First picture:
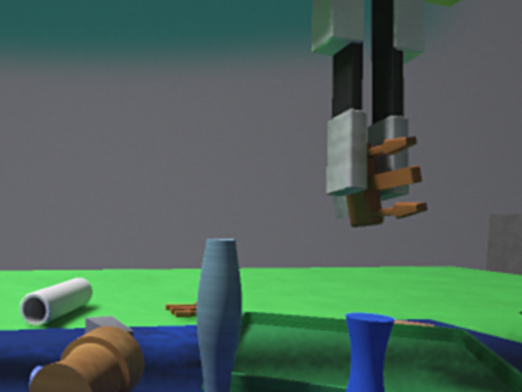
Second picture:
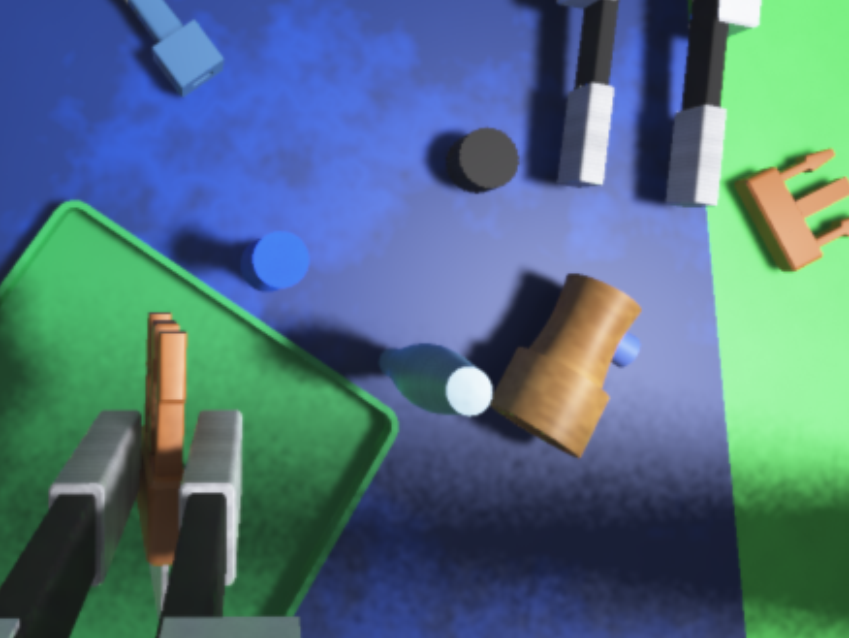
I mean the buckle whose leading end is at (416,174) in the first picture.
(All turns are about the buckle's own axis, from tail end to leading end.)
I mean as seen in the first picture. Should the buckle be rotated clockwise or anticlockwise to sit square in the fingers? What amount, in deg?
14° clockwise
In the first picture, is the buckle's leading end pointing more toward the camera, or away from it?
toward
